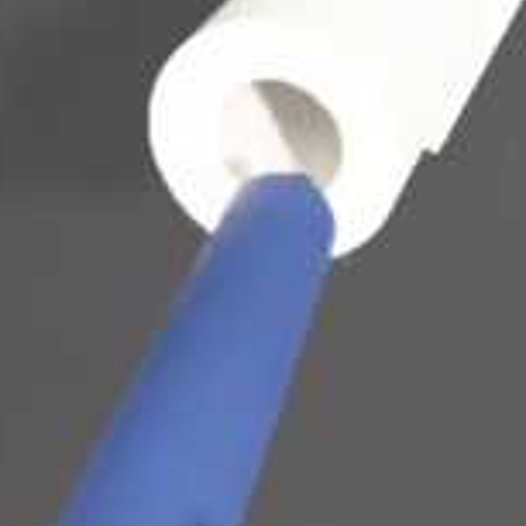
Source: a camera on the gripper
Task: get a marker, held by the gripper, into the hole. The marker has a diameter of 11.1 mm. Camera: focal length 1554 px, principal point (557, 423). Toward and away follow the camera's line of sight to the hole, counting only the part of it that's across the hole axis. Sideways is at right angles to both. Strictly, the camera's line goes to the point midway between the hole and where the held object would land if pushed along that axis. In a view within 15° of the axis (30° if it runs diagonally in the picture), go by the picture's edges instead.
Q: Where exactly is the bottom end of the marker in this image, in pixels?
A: (303, 175)

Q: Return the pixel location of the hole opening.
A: (274, 147)

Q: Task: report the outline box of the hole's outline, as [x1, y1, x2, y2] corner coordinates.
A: [208, 82, 341, 208]

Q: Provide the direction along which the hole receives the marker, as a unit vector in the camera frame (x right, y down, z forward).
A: [0.16, -0.56, 0.82]

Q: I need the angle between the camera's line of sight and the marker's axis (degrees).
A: 22°

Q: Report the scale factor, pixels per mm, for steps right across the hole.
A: 9.5

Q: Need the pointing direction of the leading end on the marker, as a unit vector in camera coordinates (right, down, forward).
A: [0.01, -0.49, 0.87]

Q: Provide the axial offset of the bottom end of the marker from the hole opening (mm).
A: 6 mm

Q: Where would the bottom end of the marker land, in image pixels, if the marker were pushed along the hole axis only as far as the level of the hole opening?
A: (320, 150)

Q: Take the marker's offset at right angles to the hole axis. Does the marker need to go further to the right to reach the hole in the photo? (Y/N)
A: N

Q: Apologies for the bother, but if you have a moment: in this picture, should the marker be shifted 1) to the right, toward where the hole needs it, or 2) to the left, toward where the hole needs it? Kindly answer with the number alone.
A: 2

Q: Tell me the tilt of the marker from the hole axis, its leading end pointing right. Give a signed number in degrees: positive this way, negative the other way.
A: -4

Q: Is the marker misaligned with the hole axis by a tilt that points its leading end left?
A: Yes

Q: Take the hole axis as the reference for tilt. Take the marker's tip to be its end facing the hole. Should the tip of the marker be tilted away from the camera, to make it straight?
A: No

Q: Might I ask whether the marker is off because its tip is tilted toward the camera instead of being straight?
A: No
